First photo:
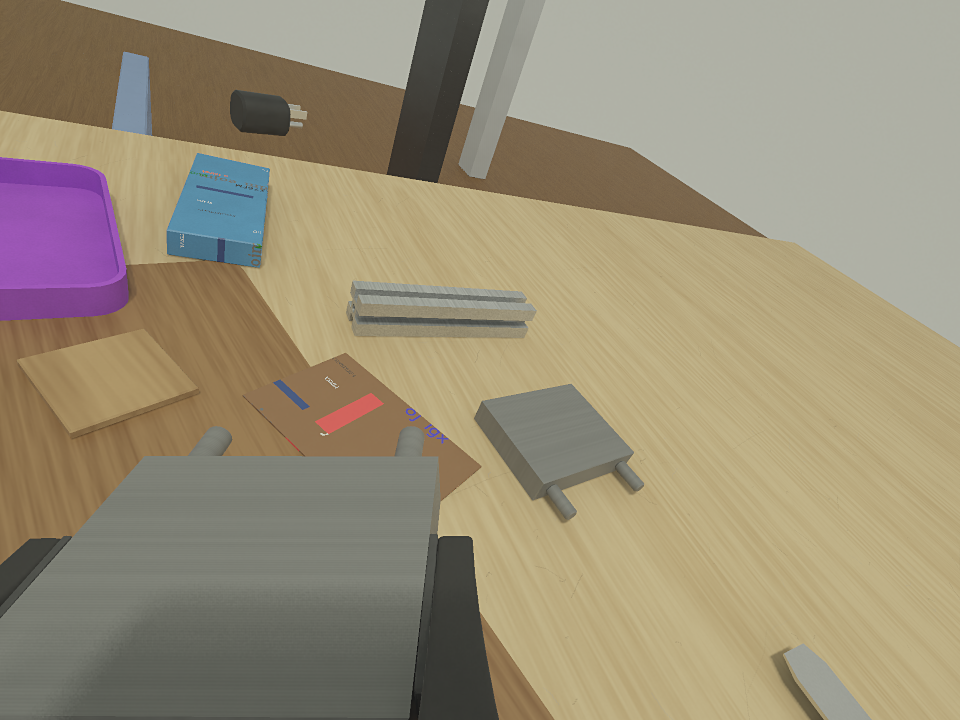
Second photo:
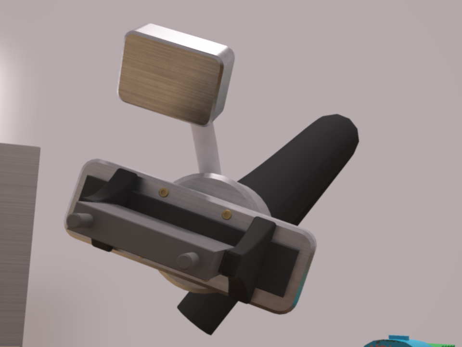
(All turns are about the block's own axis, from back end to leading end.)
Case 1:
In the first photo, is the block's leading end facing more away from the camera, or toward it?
Away
